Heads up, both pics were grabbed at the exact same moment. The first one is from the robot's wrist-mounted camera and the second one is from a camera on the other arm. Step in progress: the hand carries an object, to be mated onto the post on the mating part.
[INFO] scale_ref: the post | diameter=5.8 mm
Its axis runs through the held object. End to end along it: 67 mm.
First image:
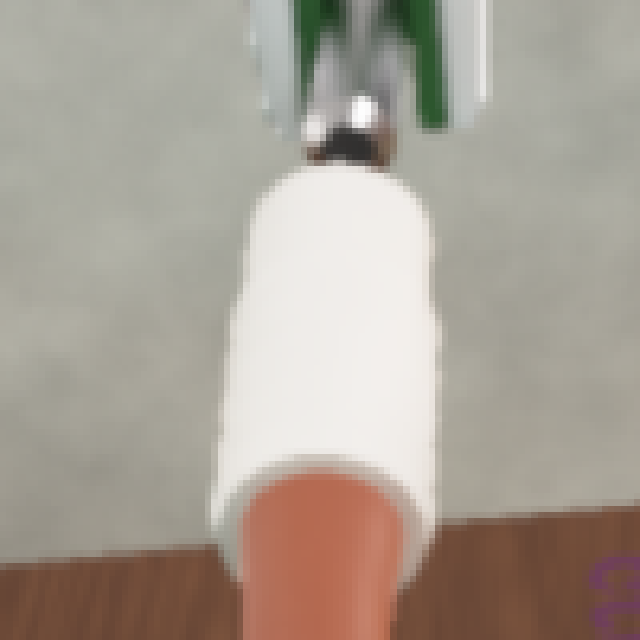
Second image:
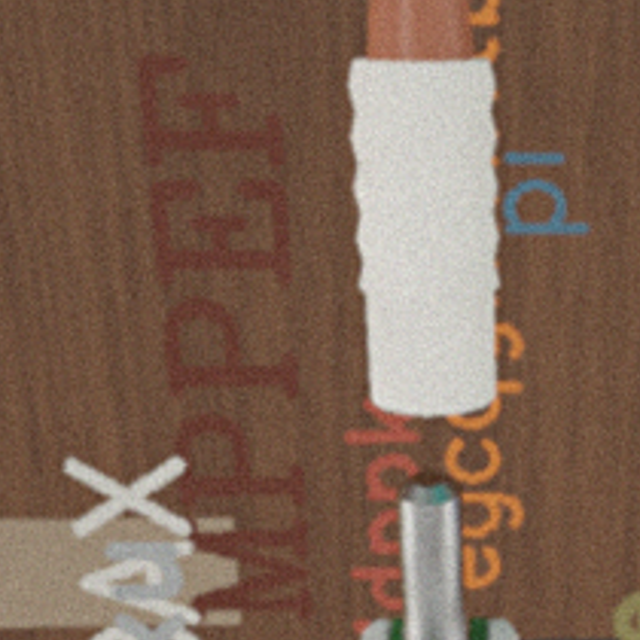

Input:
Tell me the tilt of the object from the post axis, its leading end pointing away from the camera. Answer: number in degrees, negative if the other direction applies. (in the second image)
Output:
-8
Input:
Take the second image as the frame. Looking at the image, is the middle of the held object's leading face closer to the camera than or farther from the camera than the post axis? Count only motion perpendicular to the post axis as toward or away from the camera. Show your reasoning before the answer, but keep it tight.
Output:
The second image: leading end at [433, 398], post at [429, 478]
The first image: leading end at [340, 238], post at [348, 149]
Let g be the gap along the axis, d the offset away from the second image's camera, and s the offset to the right in the second image
s ≈ 0.7 mm
In the second image it looks 7.0 mm out along the axis: 0.89 g + 0.45 d = 7.0
In the first image it looks 5.4 mm out along the axis: 0.4 g + 0.87 d + 0.29 s = 5.4
Solving: g = 6.3 mm, d = 3.1 mm
So: Farther
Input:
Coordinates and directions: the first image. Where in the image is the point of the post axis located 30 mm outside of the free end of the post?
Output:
[315, 378]
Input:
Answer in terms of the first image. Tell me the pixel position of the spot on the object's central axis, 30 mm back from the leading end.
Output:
[321, 553]
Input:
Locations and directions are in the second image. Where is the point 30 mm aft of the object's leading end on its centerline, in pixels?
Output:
[420, 40]
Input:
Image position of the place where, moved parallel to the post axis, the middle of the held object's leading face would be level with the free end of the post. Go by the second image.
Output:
[436, 463]
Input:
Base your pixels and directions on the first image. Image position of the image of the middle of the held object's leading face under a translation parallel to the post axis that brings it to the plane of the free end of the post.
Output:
[346, 194]
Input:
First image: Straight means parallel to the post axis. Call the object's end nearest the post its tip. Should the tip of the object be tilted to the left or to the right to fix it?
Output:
The tip should be tilted to the right.
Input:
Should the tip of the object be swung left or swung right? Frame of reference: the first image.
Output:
It should be swung right.
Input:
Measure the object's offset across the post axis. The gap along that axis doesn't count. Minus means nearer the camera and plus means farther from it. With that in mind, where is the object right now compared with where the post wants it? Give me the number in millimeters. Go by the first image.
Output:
+3.1 mm
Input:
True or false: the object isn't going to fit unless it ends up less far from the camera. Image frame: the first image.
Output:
True
